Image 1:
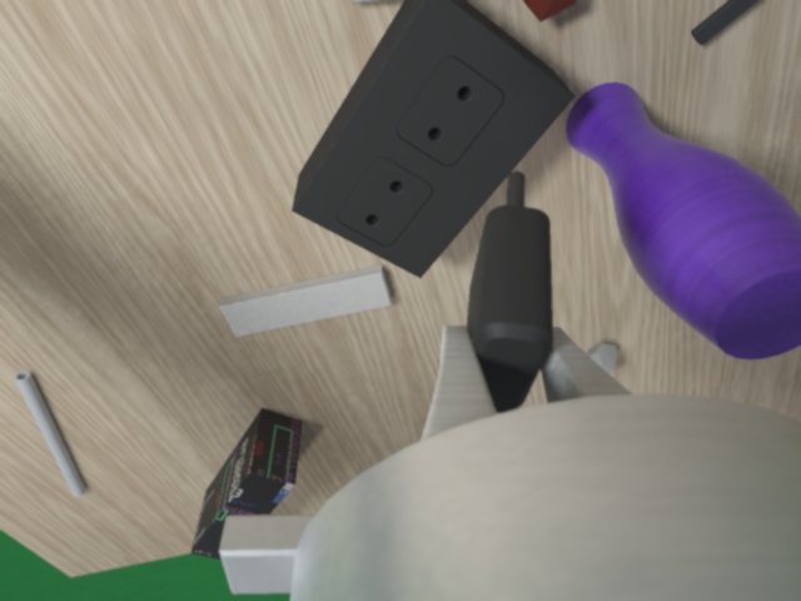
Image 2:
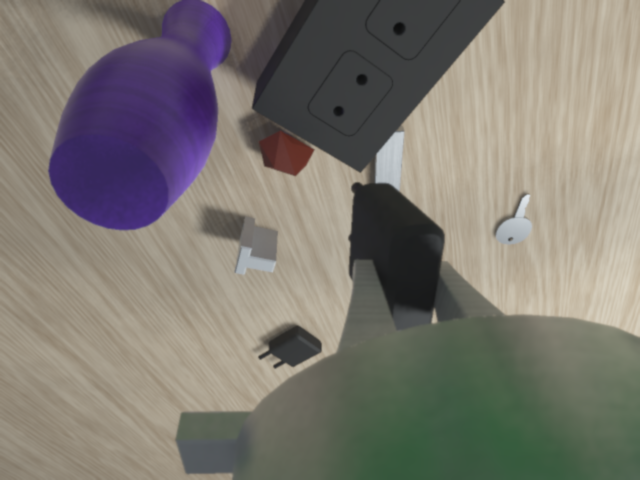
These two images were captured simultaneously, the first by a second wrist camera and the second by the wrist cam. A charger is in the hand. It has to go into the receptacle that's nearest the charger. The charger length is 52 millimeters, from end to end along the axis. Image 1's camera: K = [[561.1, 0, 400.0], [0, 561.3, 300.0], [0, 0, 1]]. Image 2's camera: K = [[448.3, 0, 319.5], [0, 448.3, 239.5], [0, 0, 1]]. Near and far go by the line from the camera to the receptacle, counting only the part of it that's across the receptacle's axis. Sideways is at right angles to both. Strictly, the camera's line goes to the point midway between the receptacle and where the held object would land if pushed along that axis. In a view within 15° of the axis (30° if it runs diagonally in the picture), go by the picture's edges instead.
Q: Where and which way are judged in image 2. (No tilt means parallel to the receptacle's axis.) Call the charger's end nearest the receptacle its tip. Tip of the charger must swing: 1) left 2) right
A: 2
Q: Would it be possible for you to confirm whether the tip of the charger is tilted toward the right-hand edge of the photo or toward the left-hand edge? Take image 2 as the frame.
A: It is tilted toward the left-hand edge.
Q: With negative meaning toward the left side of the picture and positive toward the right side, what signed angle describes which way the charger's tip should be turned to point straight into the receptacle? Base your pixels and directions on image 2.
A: +14°
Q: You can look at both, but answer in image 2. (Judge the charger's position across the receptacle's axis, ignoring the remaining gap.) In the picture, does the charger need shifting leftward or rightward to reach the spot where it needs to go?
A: It needs shifting rightward.
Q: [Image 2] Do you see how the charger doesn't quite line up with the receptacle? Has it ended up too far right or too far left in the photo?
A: It's ended up too far left.
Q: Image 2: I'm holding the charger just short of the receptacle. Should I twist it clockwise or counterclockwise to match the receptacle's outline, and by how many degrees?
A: Clockwise, 31 degrees.
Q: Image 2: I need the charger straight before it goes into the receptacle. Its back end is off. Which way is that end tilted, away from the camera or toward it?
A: Toward the camera.
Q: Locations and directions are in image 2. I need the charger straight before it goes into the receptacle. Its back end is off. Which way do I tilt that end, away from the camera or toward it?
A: Away from the camera.
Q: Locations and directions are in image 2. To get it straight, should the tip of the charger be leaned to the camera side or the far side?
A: Lean it 12° to the camera side.
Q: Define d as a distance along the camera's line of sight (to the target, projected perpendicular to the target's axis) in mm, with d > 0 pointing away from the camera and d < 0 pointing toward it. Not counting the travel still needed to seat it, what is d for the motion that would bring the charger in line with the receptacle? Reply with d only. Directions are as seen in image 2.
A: -6.5
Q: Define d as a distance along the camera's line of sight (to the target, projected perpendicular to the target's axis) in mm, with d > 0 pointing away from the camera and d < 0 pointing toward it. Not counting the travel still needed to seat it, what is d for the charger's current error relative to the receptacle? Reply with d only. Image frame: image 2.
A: 6.5
